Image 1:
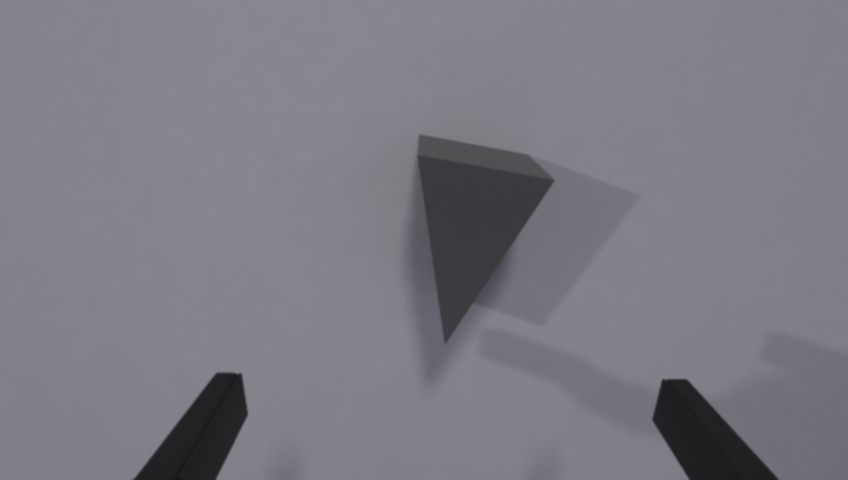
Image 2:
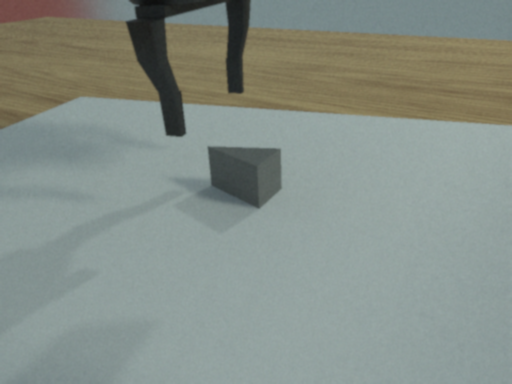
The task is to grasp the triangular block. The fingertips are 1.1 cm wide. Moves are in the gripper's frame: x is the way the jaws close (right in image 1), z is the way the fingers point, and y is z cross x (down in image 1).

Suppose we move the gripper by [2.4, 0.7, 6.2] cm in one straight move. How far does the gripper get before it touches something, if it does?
About 6.1 cm

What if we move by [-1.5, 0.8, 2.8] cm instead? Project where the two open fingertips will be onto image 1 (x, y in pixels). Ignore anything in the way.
[232, 348] and [551, 353]

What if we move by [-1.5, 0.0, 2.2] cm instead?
[219, 335] and [560, 340]

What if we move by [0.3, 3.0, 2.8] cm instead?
[302, 412] and [601, 416]

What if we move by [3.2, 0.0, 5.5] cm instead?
[405, 280] and [676, 284]
